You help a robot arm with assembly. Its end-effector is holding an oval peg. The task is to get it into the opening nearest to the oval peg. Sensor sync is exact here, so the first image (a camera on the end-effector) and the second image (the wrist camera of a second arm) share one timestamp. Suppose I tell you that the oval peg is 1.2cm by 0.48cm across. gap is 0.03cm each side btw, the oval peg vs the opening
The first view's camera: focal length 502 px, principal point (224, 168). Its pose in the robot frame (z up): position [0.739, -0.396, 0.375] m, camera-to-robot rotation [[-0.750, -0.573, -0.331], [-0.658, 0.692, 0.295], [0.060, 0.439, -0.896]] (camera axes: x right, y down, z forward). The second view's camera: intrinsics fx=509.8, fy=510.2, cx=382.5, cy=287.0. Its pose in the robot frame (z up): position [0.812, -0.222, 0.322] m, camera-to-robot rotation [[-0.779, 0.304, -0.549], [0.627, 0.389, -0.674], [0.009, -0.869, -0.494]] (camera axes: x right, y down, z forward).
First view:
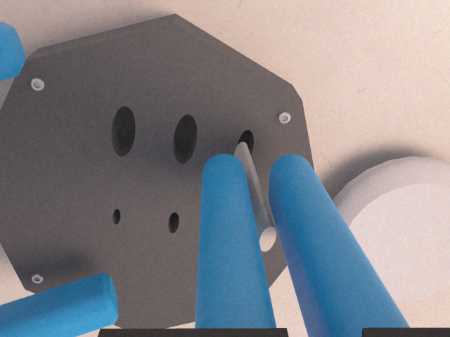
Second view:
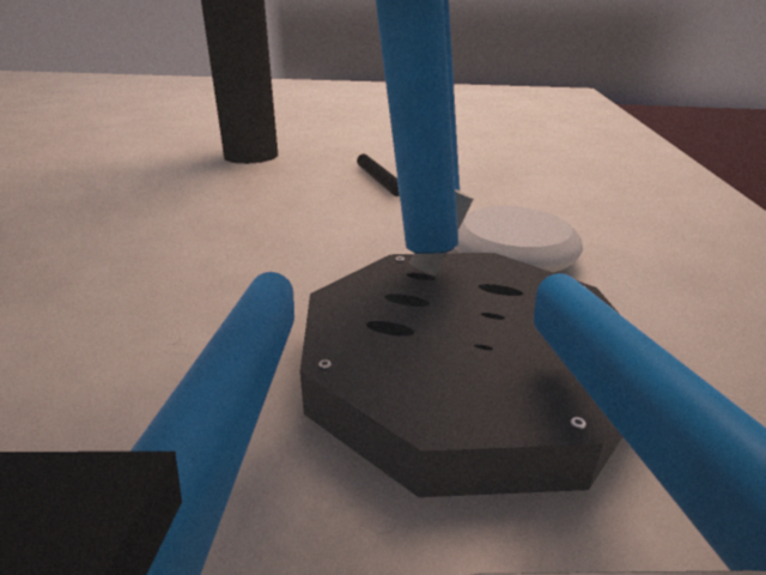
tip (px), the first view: (241, 155)
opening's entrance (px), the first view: (245, 147)
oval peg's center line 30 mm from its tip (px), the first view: (264, 227)
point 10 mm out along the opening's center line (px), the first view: (248, 160)
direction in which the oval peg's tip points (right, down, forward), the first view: [-0.20, -0.72, 0.67]
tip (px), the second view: (423, 269)
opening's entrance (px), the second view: (421, 276)
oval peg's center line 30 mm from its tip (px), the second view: (455, 202)
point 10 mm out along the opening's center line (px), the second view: (422, 254)
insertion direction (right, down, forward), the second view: [-0.01, 0.87, 0.49]
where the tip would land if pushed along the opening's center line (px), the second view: (422, 278)
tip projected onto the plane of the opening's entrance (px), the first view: (239, 149)

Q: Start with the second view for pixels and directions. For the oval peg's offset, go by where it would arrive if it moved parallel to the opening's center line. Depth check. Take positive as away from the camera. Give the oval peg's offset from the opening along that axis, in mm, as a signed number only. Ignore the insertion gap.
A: -2

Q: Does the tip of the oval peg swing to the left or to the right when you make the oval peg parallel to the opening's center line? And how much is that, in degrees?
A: right, 21°

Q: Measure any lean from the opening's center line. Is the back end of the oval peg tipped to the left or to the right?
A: right

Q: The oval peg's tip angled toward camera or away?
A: toward

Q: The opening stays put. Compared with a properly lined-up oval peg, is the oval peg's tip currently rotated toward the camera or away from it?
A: The tip is rotated 7° toward the camera.

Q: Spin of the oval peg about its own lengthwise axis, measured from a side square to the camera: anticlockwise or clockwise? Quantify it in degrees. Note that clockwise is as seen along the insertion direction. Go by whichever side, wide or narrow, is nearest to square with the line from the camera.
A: anticlockwise, 4°

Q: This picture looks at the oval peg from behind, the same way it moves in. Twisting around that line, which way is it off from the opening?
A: Counterclockwise.

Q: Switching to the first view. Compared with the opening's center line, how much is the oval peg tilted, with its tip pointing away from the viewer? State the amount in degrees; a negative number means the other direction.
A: -22
